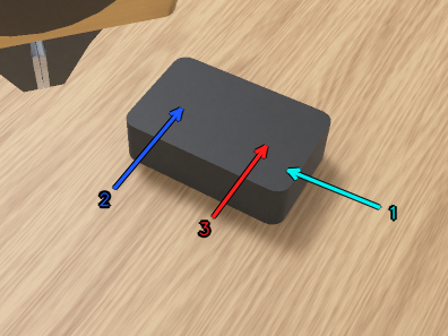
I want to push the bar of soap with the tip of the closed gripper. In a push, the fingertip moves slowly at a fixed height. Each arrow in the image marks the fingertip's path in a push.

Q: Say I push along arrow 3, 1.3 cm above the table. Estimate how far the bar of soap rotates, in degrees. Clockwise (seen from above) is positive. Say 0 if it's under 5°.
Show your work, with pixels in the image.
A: The push goes from (213, 216) to (265, 147).
In the image, it goes mostly up.
The center of mass is at (226, 136).
The push's line passes right of the center of mass.
Pushing up, right of the center of mass, turns it counterclockwise.
Answer: -34
